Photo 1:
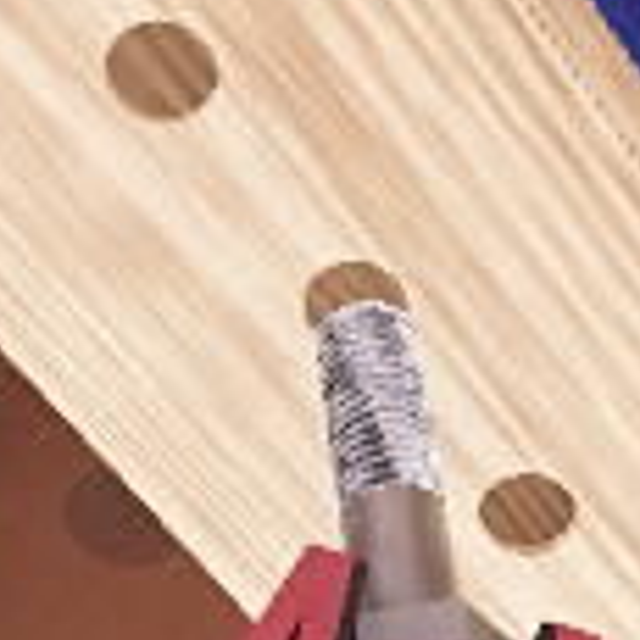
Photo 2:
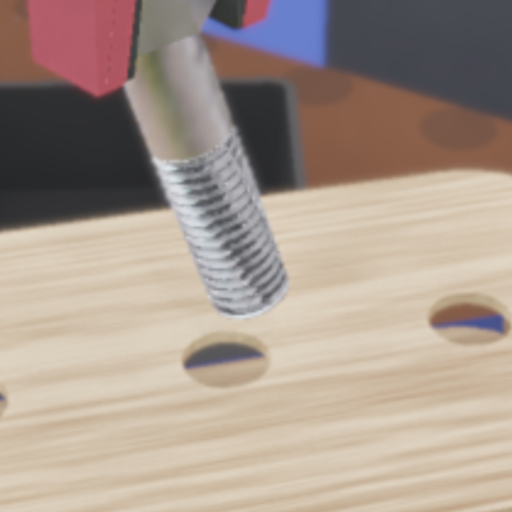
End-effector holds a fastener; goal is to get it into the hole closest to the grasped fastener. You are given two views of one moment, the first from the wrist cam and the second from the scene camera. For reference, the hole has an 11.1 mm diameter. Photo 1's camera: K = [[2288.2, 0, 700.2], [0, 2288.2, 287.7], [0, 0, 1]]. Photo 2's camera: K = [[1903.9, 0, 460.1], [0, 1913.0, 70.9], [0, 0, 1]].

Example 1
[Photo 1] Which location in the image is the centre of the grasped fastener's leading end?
(365, 334)
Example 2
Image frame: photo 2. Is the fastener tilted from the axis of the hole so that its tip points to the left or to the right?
right
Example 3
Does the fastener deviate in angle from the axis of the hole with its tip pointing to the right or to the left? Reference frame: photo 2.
right
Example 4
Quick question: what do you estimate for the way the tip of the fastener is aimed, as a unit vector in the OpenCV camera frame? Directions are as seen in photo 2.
[0.22, 0.80, 0.56]
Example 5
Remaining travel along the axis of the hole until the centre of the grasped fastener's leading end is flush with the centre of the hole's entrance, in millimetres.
12.3 mm
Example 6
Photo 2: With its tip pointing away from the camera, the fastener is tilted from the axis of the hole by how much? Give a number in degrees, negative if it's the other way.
+3
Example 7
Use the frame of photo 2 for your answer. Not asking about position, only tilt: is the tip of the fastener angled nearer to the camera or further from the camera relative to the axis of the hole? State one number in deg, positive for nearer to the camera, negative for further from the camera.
-3
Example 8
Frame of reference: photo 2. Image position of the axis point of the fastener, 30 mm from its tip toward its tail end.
(174, 93)
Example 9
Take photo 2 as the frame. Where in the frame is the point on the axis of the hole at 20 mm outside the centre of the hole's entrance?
(226, 226)
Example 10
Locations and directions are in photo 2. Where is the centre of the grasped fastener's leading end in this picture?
(251, 293)
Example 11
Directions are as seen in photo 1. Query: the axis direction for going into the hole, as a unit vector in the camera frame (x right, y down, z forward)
[-0.08, -0.49, 0.87]
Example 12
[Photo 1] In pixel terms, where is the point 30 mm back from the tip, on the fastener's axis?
(400, 567)
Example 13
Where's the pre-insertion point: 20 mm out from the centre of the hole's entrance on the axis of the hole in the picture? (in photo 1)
(344, 409)
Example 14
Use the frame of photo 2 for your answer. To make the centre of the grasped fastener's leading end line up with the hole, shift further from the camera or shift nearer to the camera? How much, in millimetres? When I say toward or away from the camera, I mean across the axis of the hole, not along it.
further, 3.0 mm
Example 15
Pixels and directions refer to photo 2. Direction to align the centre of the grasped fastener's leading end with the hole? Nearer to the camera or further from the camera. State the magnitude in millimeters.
further, 3.0 mm
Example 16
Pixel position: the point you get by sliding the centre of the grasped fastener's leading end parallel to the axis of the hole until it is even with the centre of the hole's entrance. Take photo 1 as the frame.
(370, 275)
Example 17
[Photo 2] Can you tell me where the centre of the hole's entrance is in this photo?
(226, 359)
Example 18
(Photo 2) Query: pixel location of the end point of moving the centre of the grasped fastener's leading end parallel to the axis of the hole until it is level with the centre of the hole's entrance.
(250, 374)
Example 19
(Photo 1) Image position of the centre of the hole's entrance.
(355, 307)
